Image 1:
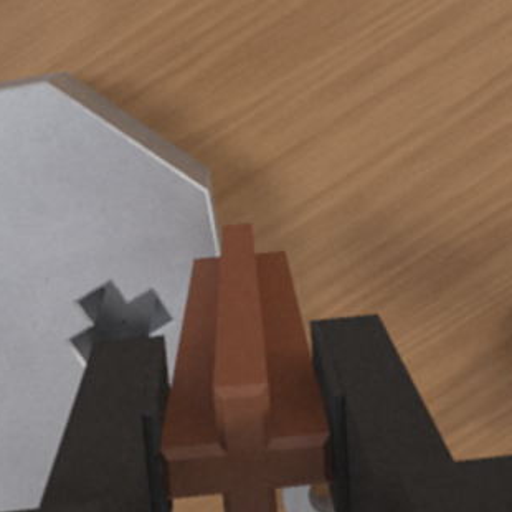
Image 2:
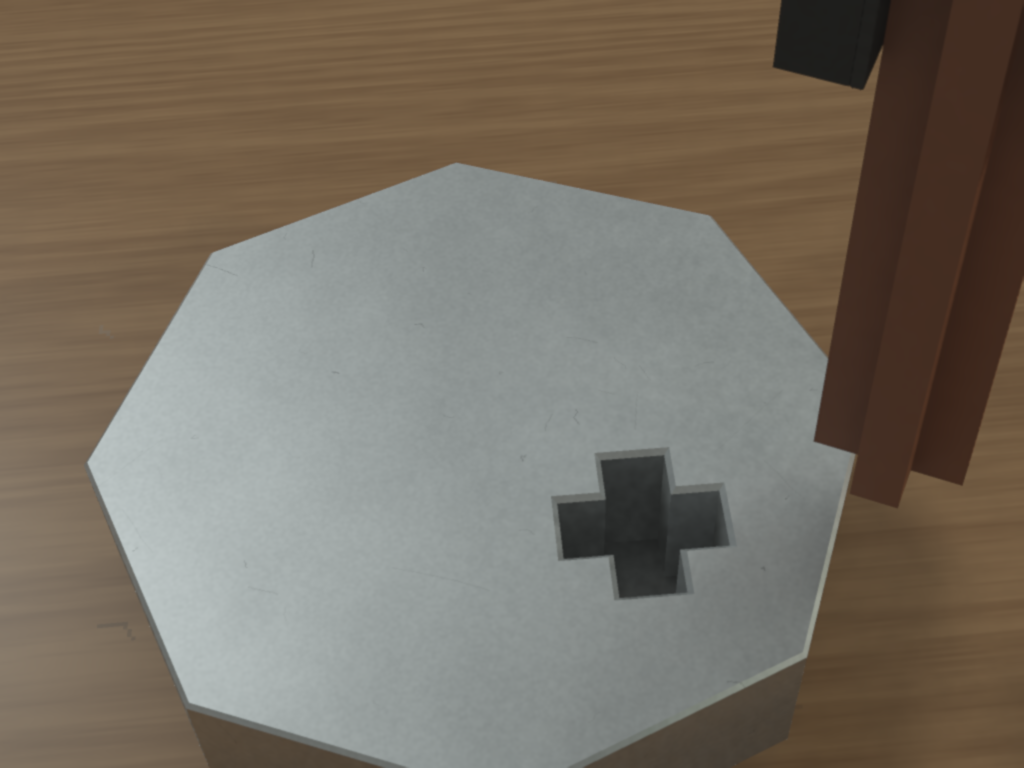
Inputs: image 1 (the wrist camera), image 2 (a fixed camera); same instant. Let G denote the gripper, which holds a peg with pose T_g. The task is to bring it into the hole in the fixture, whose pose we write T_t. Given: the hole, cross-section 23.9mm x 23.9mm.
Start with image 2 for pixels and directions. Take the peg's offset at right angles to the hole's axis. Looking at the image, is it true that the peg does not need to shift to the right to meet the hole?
Yes
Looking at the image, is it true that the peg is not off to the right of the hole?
No
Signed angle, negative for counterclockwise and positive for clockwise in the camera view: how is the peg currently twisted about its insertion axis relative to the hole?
28°
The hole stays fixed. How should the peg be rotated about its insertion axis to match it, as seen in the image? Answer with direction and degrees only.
counterclockwise 28 degrees
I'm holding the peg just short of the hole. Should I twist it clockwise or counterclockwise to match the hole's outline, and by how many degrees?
Counterclockwise, 28 degrees.
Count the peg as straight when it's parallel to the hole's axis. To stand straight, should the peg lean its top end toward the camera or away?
toward
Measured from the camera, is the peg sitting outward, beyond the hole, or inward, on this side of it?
Outward
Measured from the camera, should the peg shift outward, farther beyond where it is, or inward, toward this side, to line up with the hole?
Inward
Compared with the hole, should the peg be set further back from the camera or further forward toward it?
Further forward
